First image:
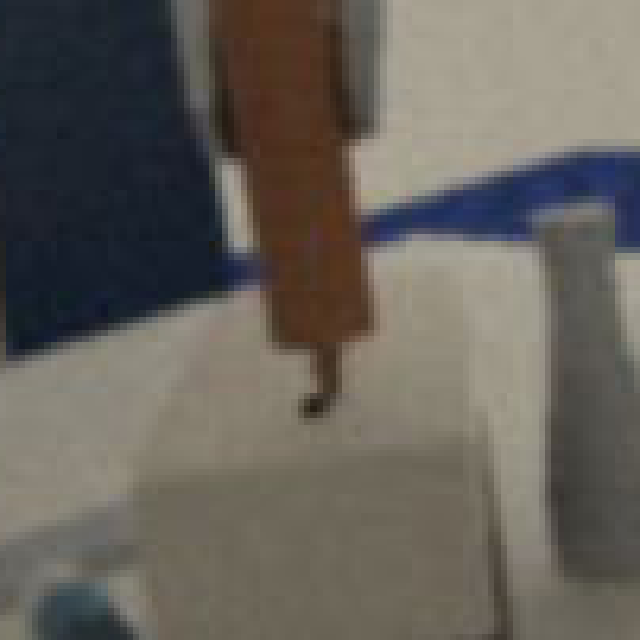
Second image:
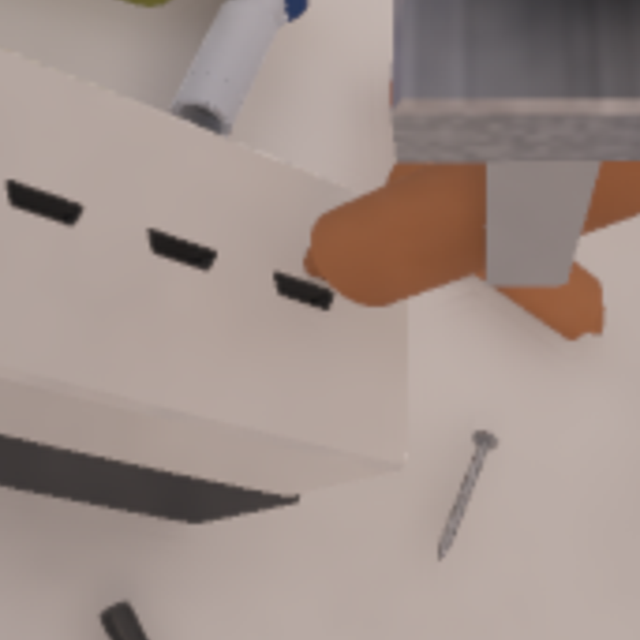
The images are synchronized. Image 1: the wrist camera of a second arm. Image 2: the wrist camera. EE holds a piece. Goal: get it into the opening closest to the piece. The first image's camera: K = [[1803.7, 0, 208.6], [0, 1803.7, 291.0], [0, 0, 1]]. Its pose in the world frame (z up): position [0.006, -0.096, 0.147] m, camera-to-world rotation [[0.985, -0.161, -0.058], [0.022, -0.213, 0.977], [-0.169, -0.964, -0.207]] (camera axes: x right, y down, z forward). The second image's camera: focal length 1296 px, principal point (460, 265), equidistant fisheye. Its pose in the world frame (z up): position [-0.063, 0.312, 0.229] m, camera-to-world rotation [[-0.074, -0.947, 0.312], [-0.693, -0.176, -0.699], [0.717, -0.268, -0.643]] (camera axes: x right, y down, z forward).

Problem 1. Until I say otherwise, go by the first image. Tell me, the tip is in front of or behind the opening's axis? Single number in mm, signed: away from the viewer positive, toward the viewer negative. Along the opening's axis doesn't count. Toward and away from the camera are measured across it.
-2
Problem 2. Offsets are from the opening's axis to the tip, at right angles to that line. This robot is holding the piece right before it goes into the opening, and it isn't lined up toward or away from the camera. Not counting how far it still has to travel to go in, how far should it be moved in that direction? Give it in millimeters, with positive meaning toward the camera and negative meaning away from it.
-2 mm
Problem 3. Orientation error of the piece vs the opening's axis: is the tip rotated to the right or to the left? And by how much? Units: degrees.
0°
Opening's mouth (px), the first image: (314, 405)
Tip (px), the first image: (333, 394)
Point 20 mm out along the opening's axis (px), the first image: (294, 282)
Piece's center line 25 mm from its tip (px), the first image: (307, 238)
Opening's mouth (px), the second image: (304, 292)
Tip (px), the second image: (321, 273)
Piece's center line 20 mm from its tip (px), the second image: (402, 240)
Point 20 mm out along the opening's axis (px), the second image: (384, 260)
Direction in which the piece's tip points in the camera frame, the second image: [-0.72, 0.26, 0.64]
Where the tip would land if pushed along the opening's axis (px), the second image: (314, 276)
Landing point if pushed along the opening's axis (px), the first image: (335, 406)
